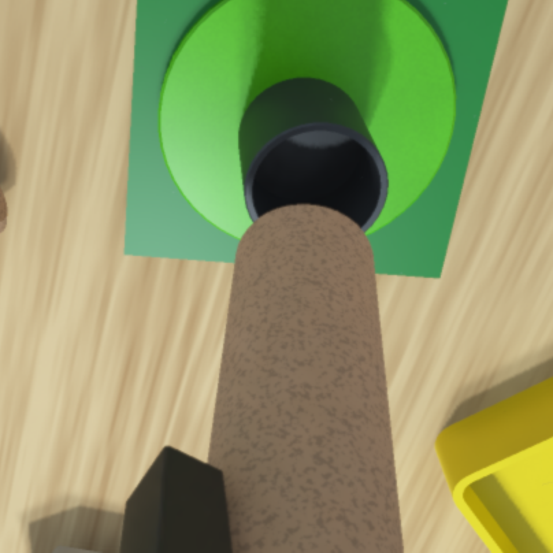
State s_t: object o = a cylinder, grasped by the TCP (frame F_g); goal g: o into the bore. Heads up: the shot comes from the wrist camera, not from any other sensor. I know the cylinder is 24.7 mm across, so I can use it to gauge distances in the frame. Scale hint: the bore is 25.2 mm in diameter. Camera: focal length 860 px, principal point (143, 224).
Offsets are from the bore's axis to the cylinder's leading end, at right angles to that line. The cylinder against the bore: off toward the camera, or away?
away
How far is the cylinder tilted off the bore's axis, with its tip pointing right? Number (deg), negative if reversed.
7.6
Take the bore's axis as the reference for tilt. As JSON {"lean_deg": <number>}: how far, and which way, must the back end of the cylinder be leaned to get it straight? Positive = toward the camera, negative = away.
{"lean_deg": 3.1}
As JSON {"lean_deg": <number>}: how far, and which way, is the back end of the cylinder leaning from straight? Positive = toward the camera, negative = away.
{"lean_deg": -3.1}
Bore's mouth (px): (315, 190)
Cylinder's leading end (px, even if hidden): (303, 257)
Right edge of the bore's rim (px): (379, 174)
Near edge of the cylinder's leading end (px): (290, 209)
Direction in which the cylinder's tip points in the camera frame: [0.17, -0.52, 0.83]
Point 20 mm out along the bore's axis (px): (329, 238)
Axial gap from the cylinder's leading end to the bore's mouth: 16 mm
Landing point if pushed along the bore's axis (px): (294, 217)
